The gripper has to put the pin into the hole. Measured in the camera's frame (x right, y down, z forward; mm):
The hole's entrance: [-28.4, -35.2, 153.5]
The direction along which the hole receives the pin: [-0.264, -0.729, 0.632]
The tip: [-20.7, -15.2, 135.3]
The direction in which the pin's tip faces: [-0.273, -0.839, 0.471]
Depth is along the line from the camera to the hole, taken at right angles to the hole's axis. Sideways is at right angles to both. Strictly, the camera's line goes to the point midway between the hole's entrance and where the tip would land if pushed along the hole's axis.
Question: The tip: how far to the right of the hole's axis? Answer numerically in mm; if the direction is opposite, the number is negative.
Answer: 0.3

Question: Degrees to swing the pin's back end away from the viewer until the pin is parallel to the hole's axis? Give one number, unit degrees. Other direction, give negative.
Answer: -11

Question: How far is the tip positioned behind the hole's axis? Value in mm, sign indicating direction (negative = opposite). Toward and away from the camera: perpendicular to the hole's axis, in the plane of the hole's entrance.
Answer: -0.6
